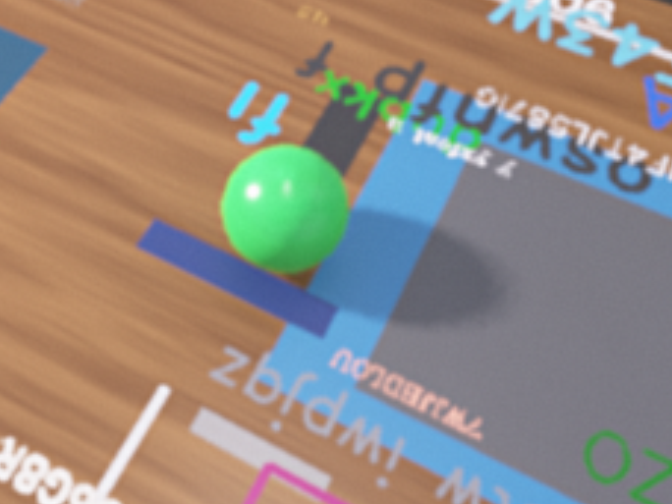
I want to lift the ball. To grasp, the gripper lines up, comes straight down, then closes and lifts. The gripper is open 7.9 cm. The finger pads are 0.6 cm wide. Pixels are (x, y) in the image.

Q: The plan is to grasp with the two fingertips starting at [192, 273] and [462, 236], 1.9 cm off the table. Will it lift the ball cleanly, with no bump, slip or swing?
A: No.
